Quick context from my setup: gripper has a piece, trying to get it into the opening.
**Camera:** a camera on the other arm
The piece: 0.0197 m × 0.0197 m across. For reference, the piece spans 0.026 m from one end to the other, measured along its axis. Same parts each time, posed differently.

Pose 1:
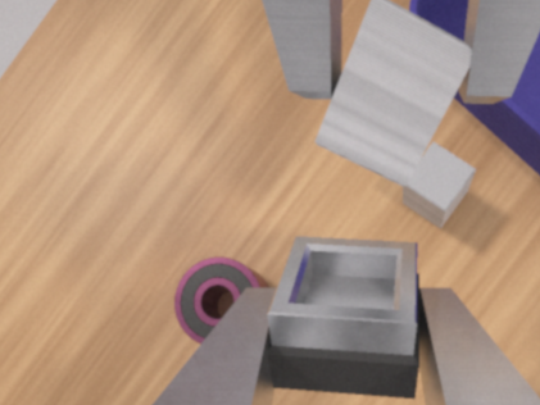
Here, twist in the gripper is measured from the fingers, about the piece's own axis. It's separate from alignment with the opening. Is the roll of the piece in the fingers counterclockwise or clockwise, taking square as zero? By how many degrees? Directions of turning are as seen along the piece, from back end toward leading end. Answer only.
counterclockwise, 2°
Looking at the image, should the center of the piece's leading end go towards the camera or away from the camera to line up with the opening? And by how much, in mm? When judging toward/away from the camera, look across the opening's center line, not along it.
towards, 8.2 mm
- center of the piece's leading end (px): x=362, y=152

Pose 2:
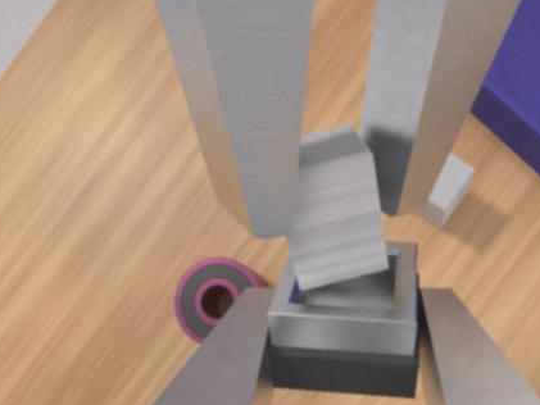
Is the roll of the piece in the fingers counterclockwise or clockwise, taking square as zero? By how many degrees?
clockwise, 25°
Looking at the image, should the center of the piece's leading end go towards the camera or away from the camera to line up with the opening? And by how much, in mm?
towards, 1.2 mm
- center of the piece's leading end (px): x=337, y=259
